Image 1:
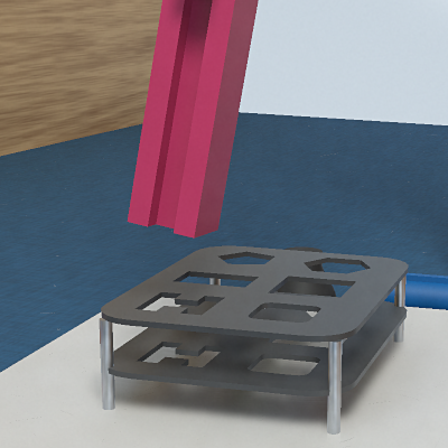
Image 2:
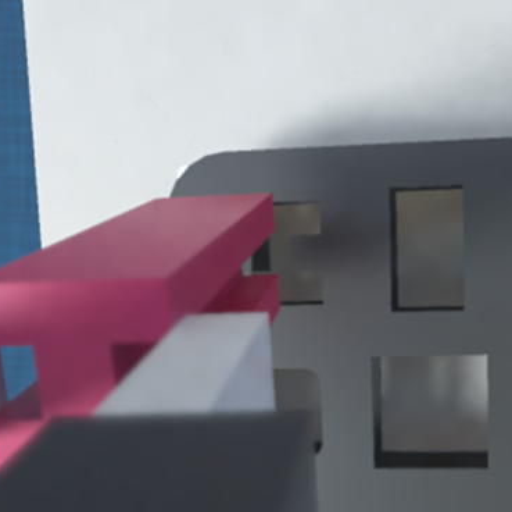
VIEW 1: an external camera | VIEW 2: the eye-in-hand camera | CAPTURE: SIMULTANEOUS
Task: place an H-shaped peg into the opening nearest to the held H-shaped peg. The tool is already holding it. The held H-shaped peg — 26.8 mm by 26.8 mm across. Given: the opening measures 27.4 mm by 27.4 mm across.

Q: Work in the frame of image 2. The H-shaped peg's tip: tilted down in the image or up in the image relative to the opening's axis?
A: Up
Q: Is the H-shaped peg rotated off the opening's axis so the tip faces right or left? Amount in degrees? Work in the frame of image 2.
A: 5° left
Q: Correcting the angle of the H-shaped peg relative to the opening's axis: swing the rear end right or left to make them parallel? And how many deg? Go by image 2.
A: 5° left
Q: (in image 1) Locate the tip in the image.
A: (173, 226)
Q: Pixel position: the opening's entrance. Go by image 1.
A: (180, 303)
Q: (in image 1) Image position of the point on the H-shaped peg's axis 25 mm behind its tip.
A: (184, 162)
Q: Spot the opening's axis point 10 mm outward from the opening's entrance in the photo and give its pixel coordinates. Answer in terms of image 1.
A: (180, 278)
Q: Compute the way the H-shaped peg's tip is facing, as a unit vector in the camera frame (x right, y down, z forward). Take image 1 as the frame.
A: [-0.20, 0.95, 0.23]
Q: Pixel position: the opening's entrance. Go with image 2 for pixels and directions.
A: (270, 254)
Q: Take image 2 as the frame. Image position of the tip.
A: (219, 254)
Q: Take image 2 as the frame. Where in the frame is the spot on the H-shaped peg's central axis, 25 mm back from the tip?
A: (196, 275)
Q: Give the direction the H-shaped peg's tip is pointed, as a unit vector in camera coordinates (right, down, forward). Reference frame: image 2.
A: [0.07, -0.30, 0.95]
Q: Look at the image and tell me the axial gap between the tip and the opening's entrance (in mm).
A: 31.9
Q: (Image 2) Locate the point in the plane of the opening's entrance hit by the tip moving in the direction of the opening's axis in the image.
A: (253, 252)
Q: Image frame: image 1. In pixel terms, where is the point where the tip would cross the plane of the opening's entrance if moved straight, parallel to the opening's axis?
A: (175, 306)
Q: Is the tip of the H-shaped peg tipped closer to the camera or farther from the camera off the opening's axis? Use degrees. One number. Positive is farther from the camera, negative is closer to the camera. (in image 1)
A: -1
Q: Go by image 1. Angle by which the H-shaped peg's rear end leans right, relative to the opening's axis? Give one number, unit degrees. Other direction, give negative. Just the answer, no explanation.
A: +10
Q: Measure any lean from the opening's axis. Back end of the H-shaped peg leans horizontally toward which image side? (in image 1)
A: Right
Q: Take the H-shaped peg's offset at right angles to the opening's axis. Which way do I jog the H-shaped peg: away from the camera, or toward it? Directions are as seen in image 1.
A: away
